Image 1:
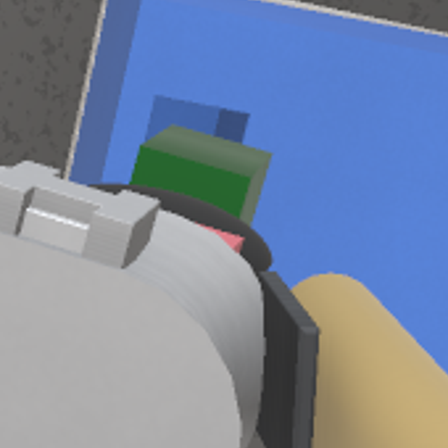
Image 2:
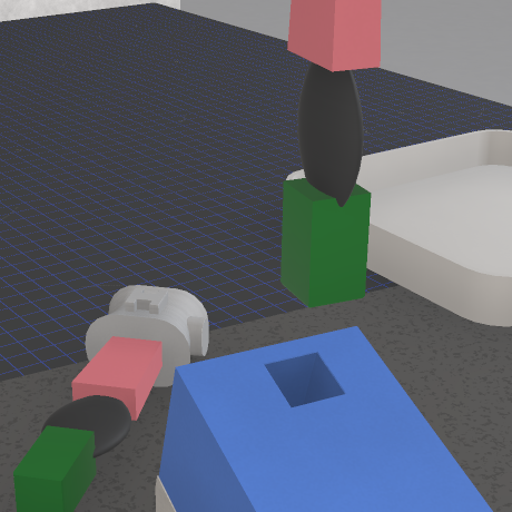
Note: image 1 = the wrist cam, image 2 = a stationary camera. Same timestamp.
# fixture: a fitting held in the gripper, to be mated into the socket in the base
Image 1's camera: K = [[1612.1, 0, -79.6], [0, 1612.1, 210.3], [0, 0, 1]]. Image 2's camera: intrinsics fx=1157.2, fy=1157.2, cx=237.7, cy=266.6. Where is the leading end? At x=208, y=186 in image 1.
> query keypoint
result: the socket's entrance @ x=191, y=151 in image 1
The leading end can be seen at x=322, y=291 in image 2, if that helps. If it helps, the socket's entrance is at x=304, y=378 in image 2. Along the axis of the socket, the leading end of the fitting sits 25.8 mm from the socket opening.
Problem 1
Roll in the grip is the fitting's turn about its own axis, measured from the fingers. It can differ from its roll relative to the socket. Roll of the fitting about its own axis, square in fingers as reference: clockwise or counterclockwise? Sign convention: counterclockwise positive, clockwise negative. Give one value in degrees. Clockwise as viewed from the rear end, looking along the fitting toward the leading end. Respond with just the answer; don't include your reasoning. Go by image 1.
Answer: -14
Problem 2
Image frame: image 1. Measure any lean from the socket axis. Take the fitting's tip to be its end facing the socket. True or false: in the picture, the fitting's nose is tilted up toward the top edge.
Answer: False
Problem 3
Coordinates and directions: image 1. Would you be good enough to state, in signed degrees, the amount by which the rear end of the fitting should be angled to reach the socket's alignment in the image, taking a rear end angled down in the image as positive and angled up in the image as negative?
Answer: +4°
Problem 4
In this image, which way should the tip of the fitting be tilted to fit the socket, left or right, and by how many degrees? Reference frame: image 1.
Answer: Left, 18 degrees
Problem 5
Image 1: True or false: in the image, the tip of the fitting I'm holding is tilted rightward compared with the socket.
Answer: True
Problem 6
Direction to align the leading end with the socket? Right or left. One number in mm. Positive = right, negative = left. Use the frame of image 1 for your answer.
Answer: 1.7
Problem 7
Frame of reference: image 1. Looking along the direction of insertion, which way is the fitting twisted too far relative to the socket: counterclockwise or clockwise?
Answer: clockwise
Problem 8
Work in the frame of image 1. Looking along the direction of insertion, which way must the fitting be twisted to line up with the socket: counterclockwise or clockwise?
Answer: counterclockwise
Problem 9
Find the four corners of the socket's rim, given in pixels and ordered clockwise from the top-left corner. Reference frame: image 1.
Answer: x=155, y=96, x=249, y=114, x=227, y=205, x=135, y=188
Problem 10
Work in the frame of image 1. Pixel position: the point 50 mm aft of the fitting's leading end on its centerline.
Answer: x=140, y=254
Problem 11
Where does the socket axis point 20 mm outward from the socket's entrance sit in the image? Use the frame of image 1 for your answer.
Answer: x=214, y=180
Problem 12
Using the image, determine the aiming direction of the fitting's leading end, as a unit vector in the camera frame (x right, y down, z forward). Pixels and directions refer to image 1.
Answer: [0.31, -0.16, 0.94]
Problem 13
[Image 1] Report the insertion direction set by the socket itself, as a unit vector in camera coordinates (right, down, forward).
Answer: [0.01, -0.23, 0.97]
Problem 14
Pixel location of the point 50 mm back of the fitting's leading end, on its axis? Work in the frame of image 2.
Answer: x=332, y=67
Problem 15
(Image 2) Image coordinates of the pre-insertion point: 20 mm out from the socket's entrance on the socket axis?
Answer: x=320, y=316
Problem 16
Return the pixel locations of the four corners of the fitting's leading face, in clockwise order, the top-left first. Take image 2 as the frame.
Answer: x=282, y=284, x=334, y=275, x=362, y=298, x=309, y=308
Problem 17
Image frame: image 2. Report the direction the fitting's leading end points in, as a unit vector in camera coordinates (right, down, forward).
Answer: [-0.01, 0.92, 0.40]
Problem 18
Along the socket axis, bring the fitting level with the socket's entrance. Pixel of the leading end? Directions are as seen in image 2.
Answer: x=301, y=373
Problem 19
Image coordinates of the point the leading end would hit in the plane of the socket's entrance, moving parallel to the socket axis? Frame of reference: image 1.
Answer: x=180, y=149
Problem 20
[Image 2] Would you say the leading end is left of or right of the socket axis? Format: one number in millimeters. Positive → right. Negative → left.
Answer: -1.0
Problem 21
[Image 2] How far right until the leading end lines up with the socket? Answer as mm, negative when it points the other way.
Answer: 1.0
